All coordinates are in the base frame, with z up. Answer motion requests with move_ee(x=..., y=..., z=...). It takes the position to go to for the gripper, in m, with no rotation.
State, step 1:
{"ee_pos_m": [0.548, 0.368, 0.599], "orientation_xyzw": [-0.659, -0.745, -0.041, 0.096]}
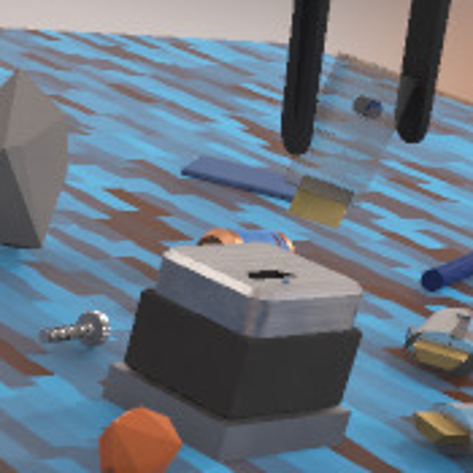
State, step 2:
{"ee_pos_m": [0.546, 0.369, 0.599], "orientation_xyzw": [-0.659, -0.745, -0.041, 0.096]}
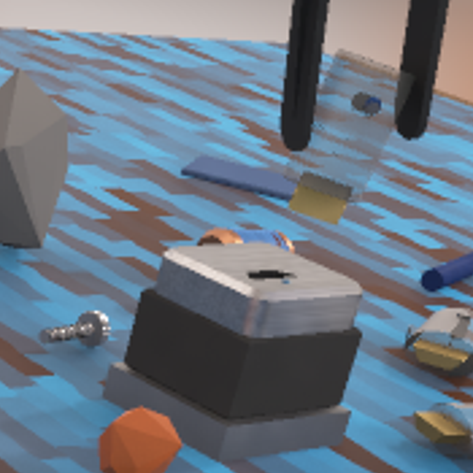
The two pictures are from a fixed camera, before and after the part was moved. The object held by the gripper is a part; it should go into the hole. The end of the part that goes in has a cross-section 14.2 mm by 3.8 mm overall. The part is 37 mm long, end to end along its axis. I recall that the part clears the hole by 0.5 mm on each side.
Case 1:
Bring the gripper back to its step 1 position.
move_ee(x=0.548, y=0.368, z=0.599)
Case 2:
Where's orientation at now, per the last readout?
[-0.659, -0.745, -0.041, 0.096]
